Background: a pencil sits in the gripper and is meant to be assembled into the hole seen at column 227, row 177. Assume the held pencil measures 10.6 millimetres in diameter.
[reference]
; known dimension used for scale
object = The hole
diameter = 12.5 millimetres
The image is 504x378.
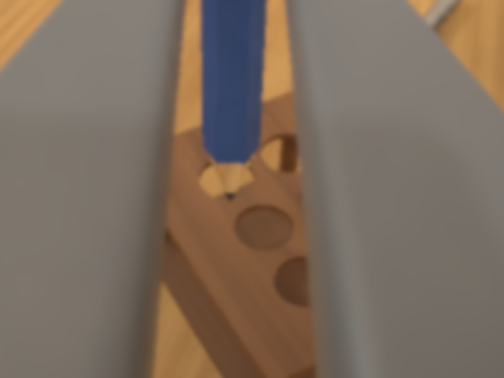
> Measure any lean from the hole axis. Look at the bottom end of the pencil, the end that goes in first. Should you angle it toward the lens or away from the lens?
away

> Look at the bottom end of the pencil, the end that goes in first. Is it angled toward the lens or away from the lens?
toward

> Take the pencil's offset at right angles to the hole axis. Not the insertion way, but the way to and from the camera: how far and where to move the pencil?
15 mm farther from the camera

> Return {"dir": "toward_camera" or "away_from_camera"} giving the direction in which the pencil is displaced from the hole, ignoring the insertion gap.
{"dir": "toward_camera"}
